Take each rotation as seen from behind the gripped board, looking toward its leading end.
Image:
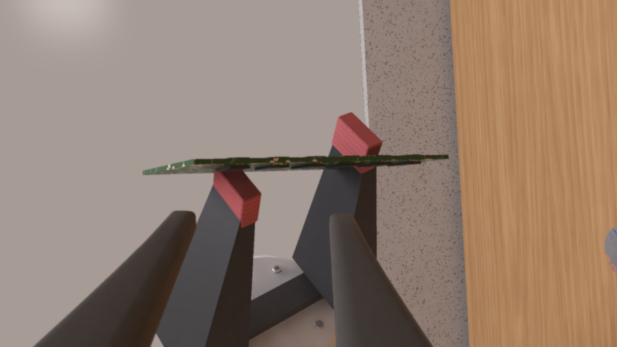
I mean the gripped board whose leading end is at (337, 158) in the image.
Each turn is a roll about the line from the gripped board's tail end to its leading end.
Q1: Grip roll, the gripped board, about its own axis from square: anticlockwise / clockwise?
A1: Anticlockwise
